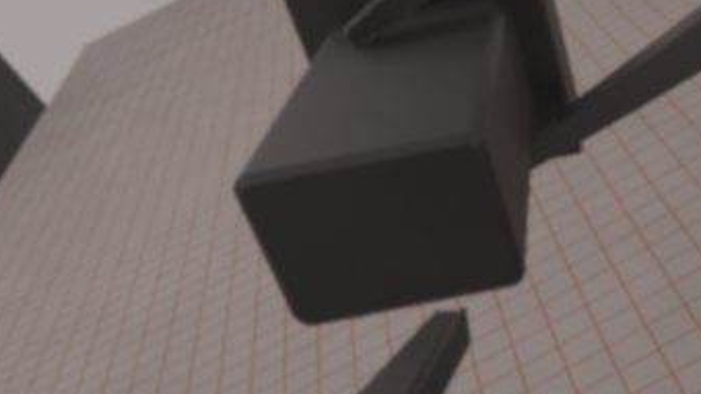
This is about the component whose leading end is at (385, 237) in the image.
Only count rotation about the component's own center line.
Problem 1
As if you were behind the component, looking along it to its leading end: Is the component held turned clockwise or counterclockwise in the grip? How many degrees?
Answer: counterclockwise, 20 deg
